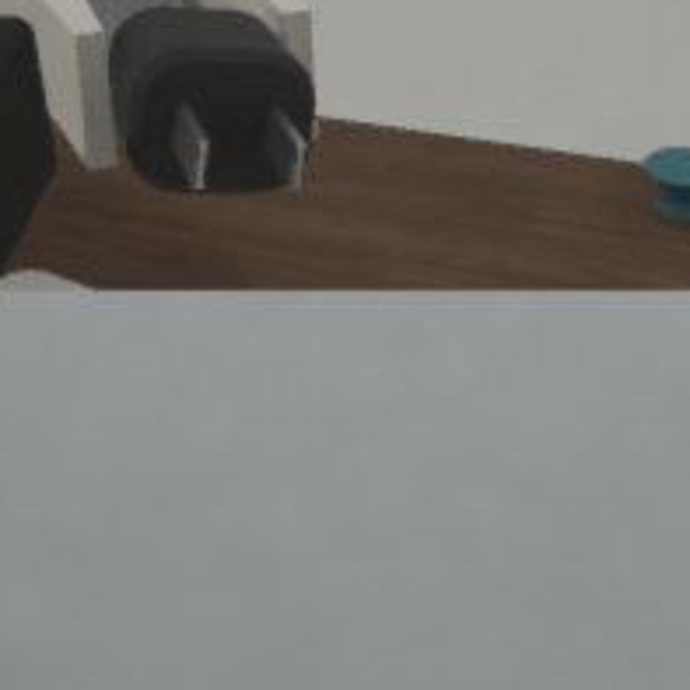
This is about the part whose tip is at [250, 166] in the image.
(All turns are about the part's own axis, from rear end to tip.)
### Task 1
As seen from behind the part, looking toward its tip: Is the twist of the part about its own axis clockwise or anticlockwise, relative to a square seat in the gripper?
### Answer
Anticlockwise
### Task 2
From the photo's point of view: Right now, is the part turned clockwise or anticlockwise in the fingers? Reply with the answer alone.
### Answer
Clockwise
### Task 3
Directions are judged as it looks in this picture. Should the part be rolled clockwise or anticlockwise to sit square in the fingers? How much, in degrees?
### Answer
Anticlockwise, 9.0 deg
